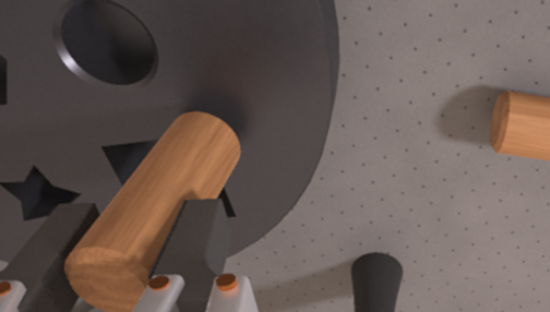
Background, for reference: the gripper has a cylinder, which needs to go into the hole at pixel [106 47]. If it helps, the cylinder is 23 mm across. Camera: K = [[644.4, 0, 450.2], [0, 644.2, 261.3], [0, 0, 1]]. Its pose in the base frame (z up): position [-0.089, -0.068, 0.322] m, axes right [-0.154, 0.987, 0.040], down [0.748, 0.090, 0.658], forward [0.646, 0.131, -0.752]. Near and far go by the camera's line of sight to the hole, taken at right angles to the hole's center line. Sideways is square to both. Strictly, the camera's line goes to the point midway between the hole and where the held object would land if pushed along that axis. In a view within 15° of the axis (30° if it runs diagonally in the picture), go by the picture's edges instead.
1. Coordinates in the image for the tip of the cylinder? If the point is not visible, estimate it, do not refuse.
(207, 140)
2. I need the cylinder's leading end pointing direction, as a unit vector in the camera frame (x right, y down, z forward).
[0.06, -0.65, 0.75]
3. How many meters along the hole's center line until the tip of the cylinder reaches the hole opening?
0.007 m
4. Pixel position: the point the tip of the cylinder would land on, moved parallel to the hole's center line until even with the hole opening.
(212, 129)
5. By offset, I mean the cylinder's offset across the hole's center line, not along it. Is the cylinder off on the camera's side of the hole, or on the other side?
the other side
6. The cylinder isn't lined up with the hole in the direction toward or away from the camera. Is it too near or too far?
Too far
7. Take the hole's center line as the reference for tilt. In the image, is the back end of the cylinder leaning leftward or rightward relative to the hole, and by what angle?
Leftward, 4°
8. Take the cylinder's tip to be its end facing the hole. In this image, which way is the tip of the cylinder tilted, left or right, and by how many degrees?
Right, 4 degrees
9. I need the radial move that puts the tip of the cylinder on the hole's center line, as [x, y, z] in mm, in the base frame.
[-25.2, -29.7, 0.0]
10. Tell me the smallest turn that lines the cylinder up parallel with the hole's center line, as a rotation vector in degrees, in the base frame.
[-6, -1, 0]
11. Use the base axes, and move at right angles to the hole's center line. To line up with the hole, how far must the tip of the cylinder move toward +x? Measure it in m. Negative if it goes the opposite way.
-0.025
